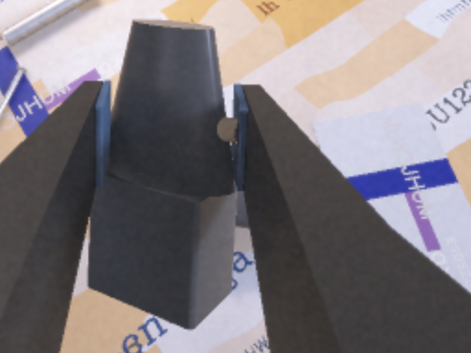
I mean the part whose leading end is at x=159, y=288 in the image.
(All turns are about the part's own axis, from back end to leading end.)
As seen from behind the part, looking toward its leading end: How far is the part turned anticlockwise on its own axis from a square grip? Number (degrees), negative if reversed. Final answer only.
-32
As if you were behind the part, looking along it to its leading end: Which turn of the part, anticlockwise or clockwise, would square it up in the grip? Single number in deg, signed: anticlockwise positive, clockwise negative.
32
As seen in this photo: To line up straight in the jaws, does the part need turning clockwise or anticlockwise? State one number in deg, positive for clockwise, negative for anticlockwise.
-32
